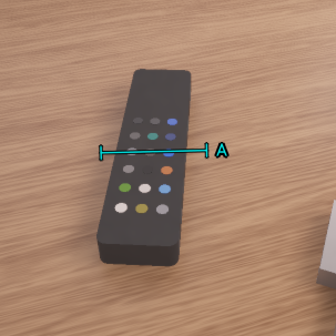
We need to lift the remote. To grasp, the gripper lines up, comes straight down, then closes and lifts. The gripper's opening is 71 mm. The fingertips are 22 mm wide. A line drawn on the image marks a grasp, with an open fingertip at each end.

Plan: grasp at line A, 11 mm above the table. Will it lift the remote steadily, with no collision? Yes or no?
Yes
